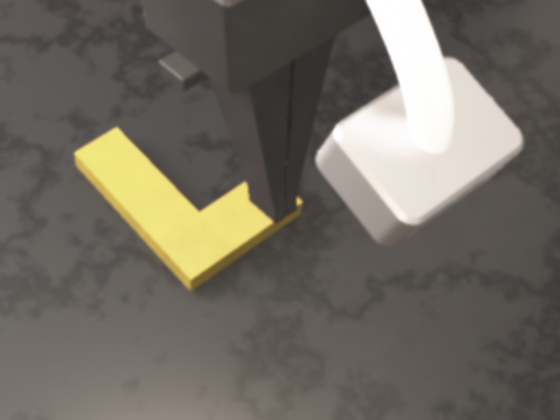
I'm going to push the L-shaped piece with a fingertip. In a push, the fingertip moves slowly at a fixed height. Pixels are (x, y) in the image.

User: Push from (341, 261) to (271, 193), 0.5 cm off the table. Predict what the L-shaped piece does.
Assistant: It slides, and turns counterclockwise by about 20° (seen from above).
